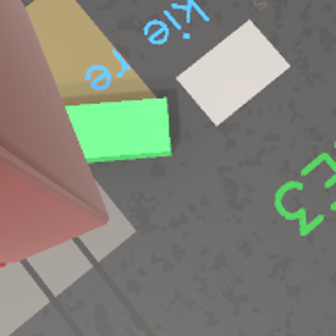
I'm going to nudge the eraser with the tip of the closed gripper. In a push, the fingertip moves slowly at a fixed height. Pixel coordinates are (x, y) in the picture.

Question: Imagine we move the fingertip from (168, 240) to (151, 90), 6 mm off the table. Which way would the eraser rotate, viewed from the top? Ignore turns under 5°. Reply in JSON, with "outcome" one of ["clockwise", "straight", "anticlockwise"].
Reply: {"outcome": "anticlockwise"}
